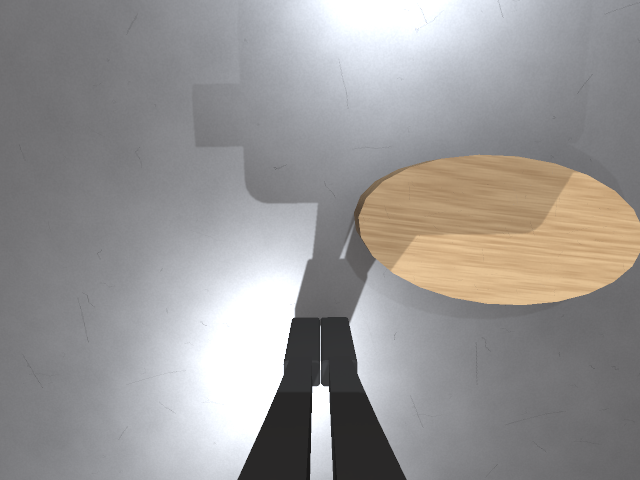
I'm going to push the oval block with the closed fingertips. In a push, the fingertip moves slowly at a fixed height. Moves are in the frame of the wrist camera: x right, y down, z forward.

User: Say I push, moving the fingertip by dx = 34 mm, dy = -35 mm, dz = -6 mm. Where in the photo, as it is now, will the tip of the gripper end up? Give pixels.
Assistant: (407, 241)

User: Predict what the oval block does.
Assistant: It slides, and turns clockwise by about 10° (seen from above).
